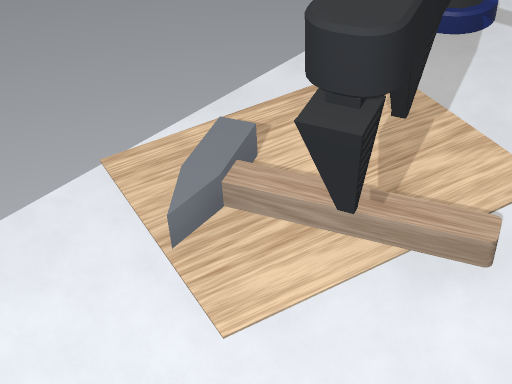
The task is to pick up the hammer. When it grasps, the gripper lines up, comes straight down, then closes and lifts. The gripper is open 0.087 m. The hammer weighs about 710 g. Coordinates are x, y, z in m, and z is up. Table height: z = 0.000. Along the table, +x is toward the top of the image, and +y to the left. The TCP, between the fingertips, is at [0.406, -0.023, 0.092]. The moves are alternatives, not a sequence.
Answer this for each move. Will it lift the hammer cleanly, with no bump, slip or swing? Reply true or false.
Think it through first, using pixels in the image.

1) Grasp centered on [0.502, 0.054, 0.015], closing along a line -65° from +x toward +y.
Open fingertips: [192, 184] and [300, 150]
Their height above the table: 0.015 m
Way in: a finger hits the hammer at [185, 165].
Answer: false

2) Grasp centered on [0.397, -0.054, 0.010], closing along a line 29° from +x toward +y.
Open fingertips: [377, 228] and [465, 314]
Their height above the table: 0.010 m
Way in: a finger hits the hammer at [383, 212].
Answer: false
